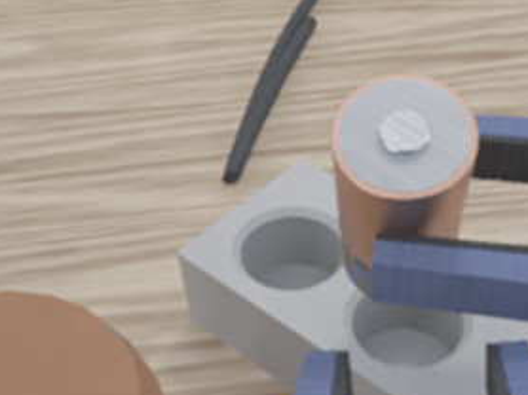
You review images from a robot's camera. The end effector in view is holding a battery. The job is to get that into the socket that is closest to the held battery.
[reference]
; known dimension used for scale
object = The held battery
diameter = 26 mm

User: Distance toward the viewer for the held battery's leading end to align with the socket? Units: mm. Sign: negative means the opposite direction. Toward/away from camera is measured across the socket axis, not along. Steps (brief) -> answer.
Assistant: Bottom at (397,252), socket at (408,317)
Gap along the axis ≈ 22.9 mm
Pushed straight in, it lands at (393,316)
Its miss has a component of 0.4 px away from the viewer
Scale that way ≈ 3.03 px/mm
Offset = 0.4 / 3.03 = 0.1 mm
So: 0.1
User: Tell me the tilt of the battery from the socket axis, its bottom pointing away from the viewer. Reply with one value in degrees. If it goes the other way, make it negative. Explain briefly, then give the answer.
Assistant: Bottom at (397,252)
50 mm back along its center line: (404,133)
If it were straight, that would be at (410,65)
The difference has a component of 54.8 px toward the viewer
At about 3.25 px/mm, that's 54.8 / 3.25 = 16.9 mm
Its back end leans asin(16.9 / 50) = 20° that way, so its bottom points away from the viewer
So: 20
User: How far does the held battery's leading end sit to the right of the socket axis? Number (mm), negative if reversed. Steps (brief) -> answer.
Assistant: Bottom at (397,252), socket at (408,317)
Gap along the axis ≈ 22.9 mm
Pushed straight in, it lands at (393,316)
Its miss has a component of 14.9 px to the left
Scale that way ≈ 3.96 px/mm
Offset = 14.9 / 3.96 = 3.8 mm
So: -3.8
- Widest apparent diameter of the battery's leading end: 112 px
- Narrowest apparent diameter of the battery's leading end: 101 px
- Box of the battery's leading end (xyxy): [341, 203, 453, 305]
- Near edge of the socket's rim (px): (404,363)
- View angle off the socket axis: 40 deg
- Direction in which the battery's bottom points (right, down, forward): [0.03, 0.38, 0.93]
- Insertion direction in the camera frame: [-0.01, 0.67, 0.75]
